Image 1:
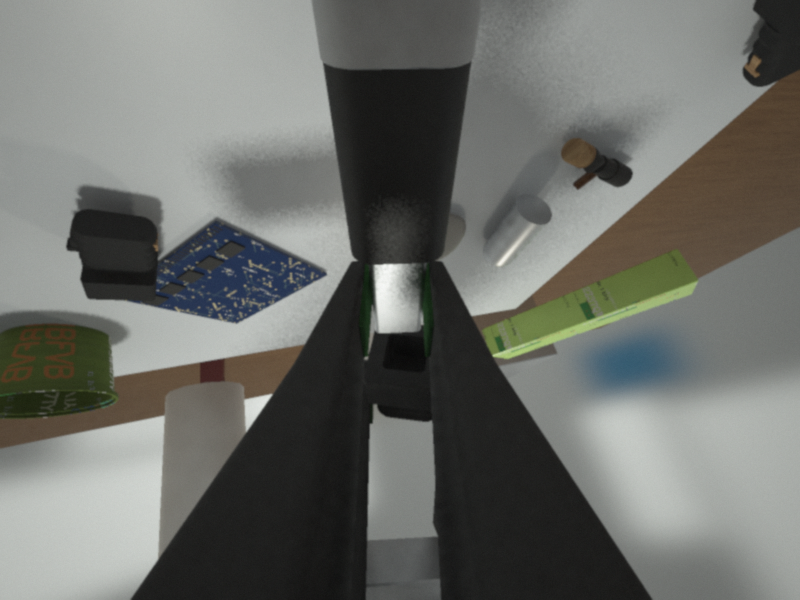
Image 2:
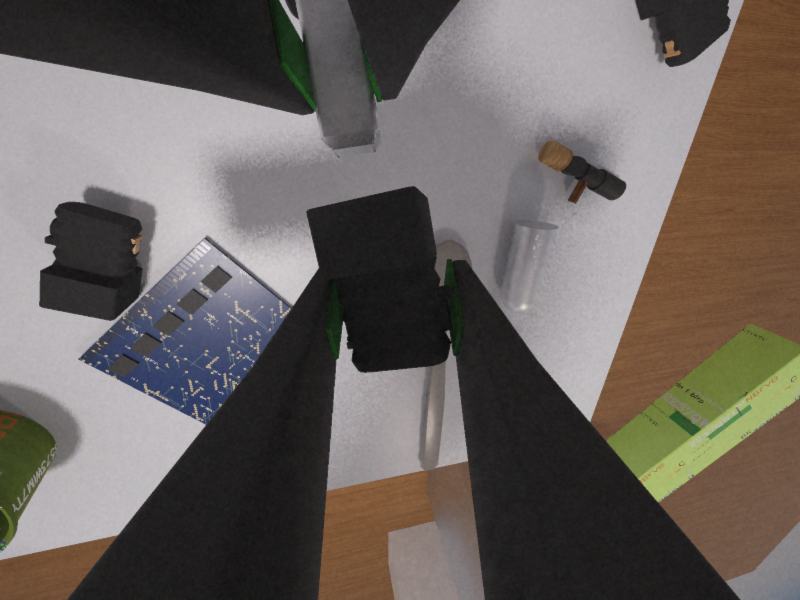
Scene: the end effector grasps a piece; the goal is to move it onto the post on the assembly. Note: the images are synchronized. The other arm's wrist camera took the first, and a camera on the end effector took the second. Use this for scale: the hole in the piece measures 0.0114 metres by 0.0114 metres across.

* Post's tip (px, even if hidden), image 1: [397, 318]

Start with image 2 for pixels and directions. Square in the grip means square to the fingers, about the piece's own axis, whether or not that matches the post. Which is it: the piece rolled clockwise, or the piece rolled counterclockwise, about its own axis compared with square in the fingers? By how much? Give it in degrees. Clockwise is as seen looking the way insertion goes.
Counterclockwise, 12°

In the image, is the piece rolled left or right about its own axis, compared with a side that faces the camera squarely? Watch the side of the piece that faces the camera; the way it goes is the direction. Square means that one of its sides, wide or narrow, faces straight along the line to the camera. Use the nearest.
Left
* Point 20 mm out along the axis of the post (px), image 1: [397, 357]

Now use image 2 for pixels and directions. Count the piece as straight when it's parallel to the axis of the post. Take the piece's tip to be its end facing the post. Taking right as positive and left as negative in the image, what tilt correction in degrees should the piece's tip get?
2°

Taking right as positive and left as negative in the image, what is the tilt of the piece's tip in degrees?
-2°
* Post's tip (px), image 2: [354, 151]
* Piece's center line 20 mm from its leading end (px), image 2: [391, 300]

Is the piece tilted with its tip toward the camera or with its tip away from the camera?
It's tilted 3° with its tip away from the camera.

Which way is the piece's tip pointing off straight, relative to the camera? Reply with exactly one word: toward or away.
away
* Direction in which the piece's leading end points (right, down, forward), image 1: [-0.04, -0.67, -0.74]
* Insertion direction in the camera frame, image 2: [-0.14, -0.96, -0.23]
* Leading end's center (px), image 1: [405, 352]
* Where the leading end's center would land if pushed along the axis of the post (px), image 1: [406, 330]

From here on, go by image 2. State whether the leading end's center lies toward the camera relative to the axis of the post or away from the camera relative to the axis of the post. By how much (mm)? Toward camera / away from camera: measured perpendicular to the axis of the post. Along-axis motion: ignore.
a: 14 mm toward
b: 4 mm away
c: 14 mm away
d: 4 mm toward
d

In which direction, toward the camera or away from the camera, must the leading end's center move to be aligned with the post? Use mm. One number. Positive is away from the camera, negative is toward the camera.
4
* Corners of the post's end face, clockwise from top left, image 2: [330, 149], [373, 143], [376, 152], [337, 158]
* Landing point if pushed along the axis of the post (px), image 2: [363, 145]
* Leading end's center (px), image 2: [372, 202]

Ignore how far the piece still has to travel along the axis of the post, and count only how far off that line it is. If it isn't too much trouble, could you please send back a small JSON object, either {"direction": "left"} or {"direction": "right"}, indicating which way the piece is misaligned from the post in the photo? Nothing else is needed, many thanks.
{"direction": "right"}

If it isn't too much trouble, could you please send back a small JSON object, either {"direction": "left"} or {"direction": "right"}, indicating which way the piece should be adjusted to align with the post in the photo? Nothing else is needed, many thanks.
{"direction": "left"}

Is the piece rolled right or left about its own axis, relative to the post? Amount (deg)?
Left, 11°
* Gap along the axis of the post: 11 mm
